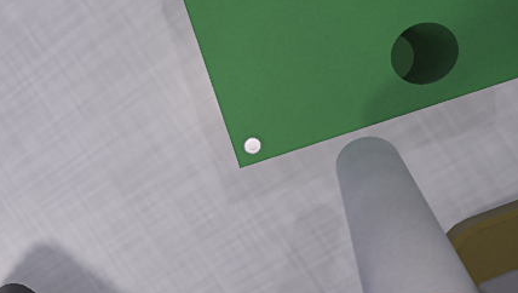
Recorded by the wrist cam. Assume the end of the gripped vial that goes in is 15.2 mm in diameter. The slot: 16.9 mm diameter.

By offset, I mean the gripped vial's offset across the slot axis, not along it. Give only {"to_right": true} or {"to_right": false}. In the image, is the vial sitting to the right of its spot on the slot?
{"to_right": false}
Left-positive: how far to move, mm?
-16 mm
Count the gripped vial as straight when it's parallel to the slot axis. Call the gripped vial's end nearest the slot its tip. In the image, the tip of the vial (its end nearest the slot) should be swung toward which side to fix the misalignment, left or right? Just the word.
left
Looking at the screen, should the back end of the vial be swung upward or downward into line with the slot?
upward
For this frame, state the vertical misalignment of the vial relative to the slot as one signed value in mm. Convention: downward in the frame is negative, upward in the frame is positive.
-29 mm
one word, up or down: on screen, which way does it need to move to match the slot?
up
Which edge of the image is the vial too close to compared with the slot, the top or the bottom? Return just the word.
bottom
